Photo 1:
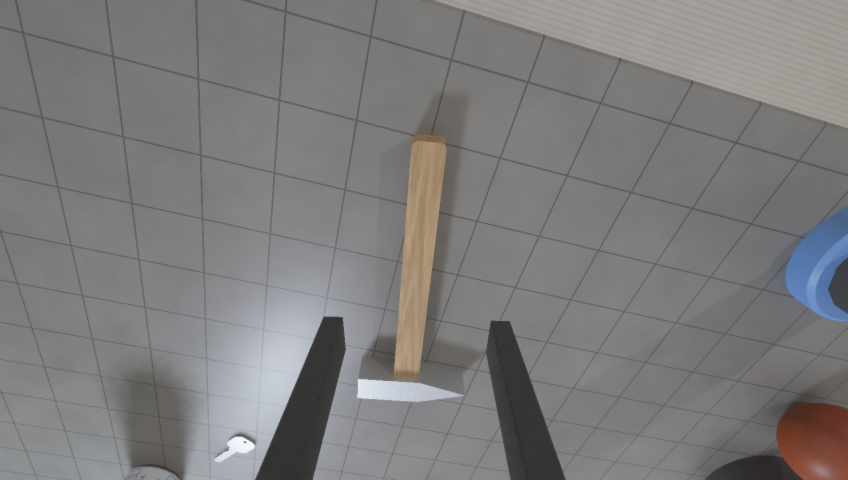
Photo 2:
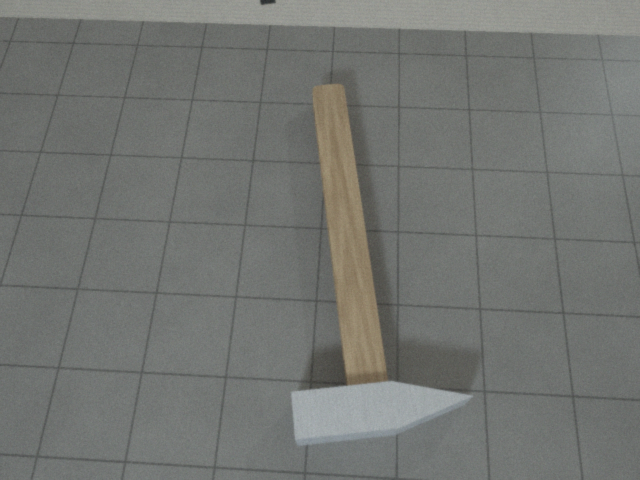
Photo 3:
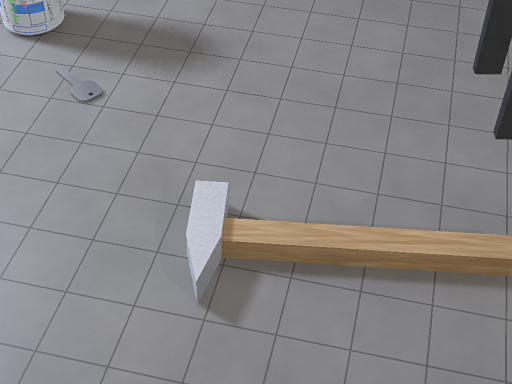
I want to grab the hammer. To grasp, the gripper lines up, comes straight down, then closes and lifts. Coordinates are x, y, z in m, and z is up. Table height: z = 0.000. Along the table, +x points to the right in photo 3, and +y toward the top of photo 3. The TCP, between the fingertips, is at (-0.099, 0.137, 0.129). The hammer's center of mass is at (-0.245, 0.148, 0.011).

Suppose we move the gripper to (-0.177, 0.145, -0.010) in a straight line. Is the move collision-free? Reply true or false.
false
